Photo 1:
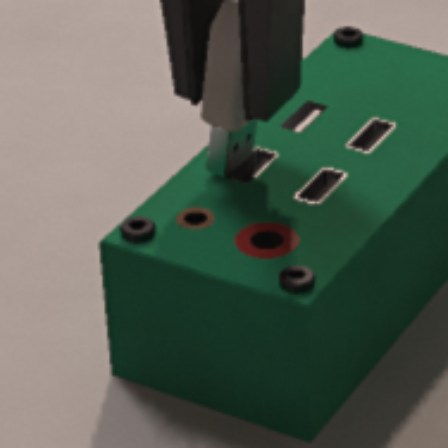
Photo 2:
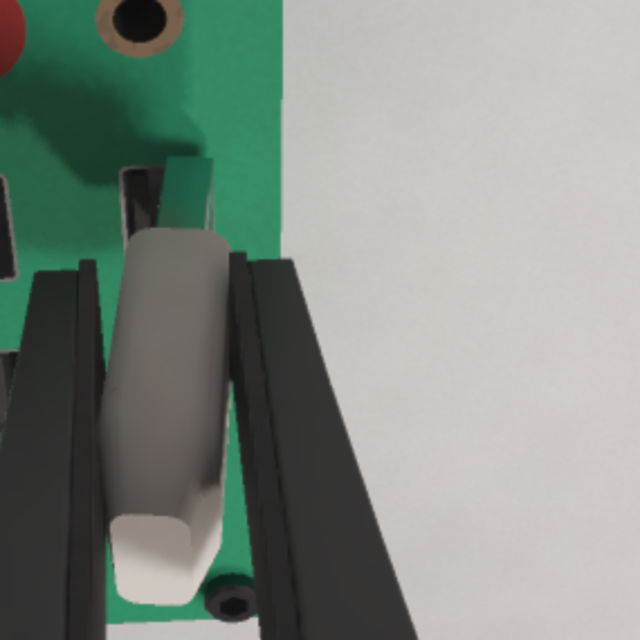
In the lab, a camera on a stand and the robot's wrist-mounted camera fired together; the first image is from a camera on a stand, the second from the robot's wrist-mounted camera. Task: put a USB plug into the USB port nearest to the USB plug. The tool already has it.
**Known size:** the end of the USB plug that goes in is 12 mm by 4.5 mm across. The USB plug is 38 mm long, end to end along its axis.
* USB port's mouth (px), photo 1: x=251, y=165
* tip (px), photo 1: x=229, y=162
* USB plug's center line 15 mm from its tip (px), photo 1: x=237, y=98
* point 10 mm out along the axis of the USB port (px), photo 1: x=250, y=122
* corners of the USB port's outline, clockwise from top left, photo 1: x=226, y=176, x=256, y=148, x=277, y=154, x=247, y=183
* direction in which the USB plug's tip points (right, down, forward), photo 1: [-0.17, 0.77, 0.61]
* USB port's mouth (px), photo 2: x=151, y=220
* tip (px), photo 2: x=191, y=204
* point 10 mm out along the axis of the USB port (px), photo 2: x=154, y=289
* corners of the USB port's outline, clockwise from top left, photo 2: x=122, y=169, x=174, y=166, x=179, y=269, x=129, y=272
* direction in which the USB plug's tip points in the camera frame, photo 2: [0.11, -0.60, 0.79]
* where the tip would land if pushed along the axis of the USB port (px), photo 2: x=191, y=199
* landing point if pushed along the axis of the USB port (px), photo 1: x=229, y=166
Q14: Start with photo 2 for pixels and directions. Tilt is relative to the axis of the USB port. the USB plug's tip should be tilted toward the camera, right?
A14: no
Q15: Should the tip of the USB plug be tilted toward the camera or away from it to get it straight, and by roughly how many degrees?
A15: Away from the camera, 4°
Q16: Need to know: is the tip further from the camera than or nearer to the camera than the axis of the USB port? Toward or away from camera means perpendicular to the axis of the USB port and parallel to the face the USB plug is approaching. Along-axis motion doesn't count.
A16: nearer
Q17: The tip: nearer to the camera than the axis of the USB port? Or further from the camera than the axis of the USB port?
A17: nearer
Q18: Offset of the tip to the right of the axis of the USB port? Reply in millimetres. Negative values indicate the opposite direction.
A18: +4
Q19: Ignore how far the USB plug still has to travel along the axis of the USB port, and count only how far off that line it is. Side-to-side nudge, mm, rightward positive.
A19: -4 mm
